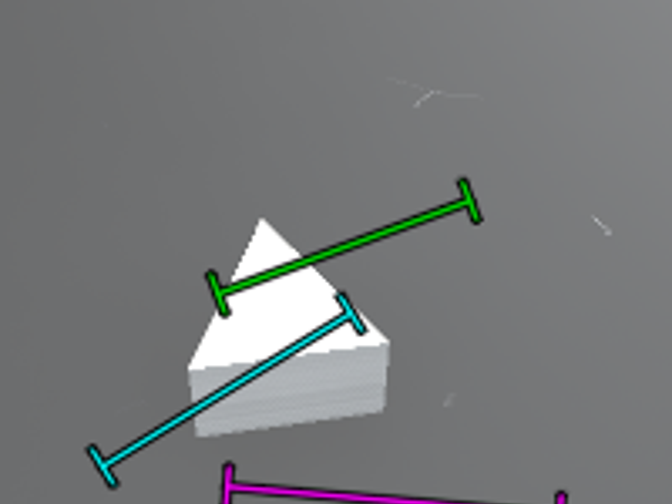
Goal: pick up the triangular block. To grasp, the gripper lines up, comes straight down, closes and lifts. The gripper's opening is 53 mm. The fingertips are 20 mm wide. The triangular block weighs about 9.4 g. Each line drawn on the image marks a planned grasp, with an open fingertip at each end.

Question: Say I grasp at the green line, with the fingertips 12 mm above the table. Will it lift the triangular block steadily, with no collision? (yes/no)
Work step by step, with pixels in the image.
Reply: Open fingertips: (217, 293) and (469, 200)
Way in: a finger hits the triangular block at (228, 306).
Answer: no
